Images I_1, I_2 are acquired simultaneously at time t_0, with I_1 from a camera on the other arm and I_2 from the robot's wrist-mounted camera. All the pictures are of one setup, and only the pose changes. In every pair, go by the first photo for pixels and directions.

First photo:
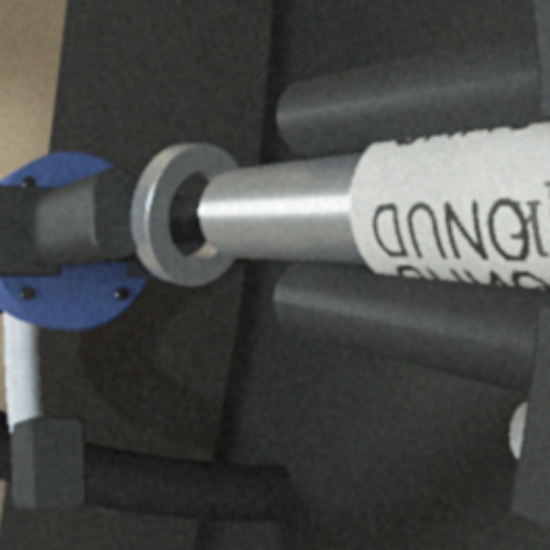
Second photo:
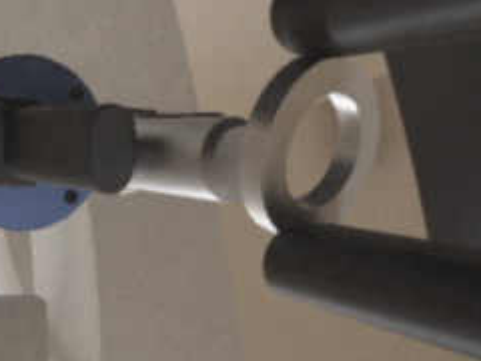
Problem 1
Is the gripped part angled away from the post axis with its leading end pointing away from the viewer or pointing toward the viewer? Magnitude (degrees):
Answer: Away, 13°
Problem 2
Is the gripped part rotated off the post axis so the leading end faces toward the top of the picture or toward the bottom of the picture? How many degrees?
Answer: Down, 7°
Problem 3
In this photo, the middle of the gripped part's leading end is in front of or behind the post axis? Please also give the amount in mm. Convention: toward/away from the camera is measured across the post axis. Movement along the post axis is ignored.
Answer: Behind, 4 mm
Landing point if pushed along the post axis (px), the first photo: [246, 214]

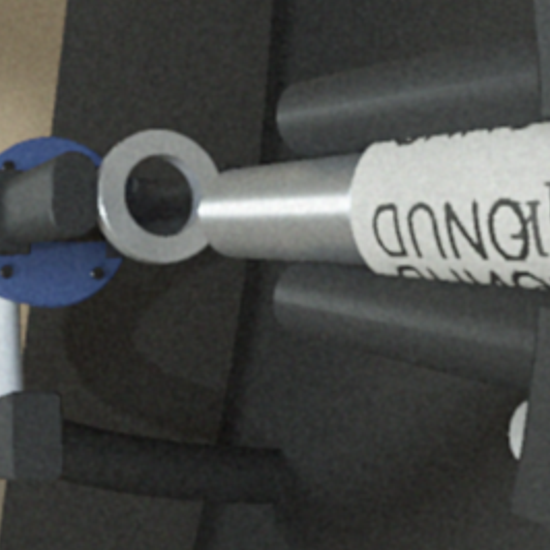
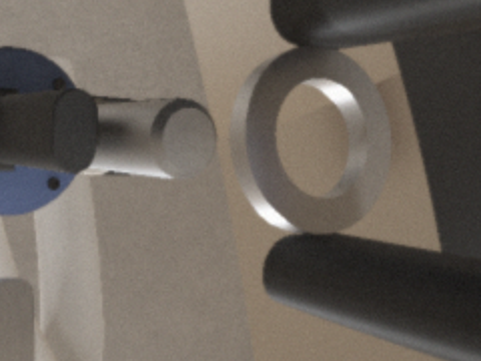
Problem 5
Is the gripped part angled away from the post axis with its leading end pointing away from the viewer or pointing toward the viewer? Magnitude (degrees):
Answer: Toward, 6°
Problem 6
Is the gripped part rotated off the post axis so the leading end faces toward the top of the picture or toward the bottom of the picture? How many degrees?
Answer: Up, 7°
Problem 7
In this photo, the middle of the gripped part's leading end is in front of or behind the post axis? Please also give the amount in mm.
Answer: Behind, 1 mm
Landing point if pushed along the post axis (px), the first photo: [232, 188]

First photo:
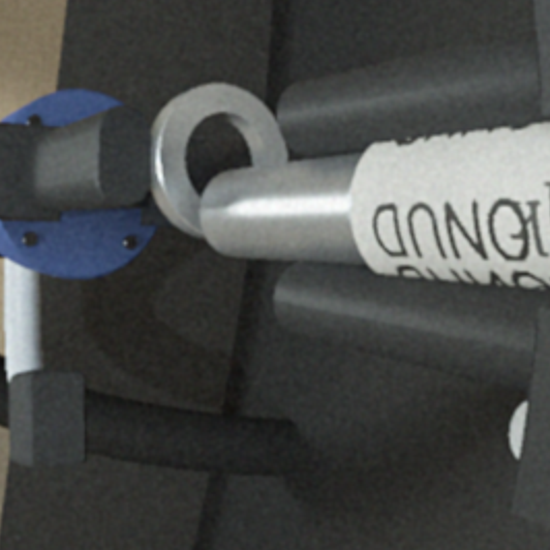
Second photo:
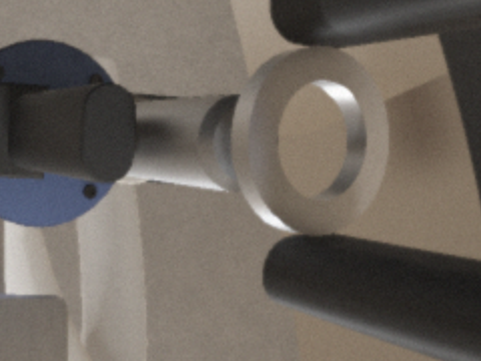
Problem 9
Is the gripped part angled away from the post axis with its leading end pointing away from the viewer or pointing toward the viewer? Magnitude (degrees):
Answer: 0°
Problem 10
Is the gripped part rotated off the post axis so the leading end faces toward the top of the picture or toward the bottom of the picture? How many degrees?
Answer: 0°
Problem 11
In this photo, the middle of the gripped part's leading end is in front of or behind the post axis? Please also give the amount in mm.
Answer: Behind, 2 mm
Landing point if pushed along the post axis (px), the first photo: [235, 159]

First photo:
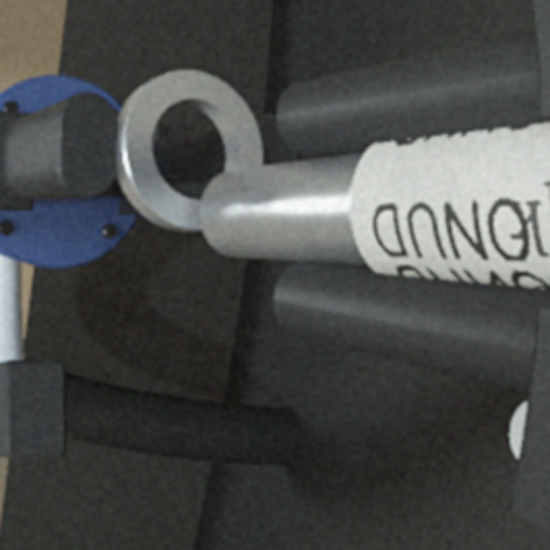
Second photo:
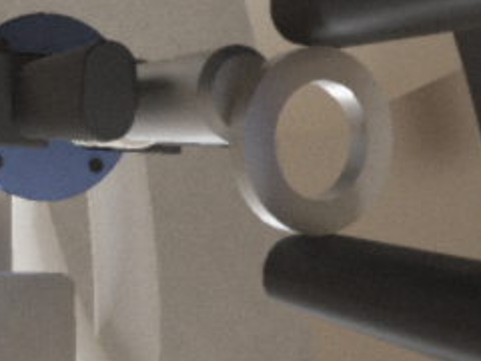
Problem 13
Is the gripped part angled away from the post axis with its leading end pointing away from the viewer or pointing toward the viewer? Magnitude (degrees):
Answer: 0°
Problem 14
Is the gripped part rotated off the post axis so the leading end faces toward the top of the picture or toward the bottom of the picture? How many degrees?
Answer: Up, 3°
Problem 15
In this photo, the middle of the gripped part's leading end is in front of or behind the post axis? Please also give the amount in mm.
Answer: In front, 6 mm
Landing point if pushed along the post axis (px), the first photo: [199, 148]
